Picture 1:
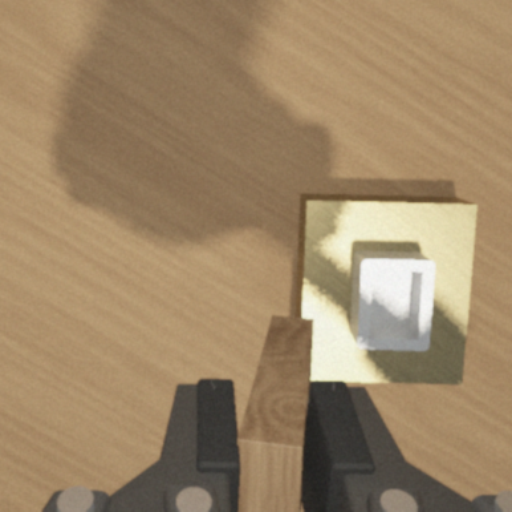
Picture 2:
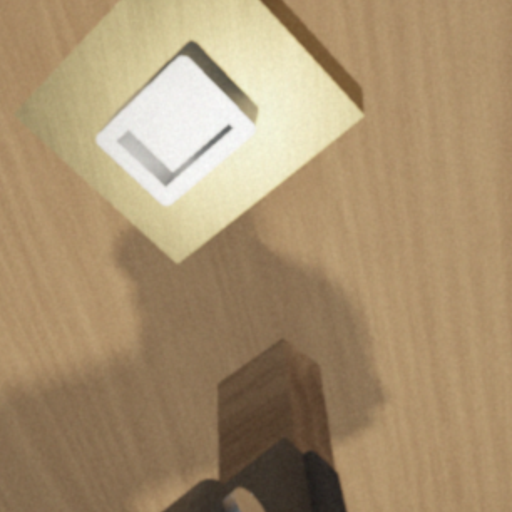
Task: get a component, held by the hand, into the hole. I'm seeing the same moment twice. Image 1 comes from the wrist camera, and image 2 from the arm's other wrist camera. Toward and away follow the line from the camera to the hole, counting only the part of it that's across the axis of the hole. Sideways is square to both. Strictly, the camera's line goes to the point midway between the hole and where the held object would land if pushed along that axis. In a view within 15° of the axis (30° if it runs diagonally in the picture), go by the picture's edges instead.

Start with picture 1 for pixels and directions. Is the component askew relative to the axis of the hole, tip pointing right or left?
right

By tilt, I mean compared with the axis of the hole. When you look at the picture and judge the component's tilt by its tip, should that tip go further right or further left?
The tip should go further left.

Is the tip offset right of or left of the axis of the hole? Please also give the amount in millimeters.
left, 29 mm

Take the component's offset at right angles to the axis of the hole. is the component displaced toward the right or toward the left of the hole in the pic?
toward the left

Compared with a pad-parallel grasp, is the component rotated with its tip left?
no

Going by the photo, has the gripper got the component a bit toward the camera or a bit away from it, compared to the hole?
A bit toward the camera, 20 mm.

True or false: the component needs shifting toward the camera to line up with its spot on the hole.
False
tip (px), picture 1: (291, 349)
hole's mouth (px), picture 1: (395, 305)
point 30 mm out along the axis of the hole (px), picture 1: (429, 344)
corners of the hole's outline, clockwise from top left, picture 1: (372, 270), (423, 271), (418, 339), (368, 338)
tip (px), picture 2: (267, 373)
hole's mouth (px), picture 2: (174, 134)
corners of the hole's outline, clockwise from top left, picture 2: (115, 141), (183, 76), (234, 128), (165, 188)
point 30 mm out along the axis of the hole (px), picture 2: (142, 203)
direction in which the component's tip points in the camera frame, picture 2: [-0.02, -0.61, 0.79]
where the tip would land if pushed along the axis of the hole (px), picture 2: (282, 251)
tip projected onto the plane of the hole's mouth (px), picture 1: (276, 295)

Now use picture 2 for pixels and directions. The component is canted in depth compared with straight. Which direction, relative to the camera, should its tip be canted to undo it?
Away from the camera

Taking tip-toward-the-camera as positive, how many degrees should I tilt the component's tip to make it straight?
-4 degrees
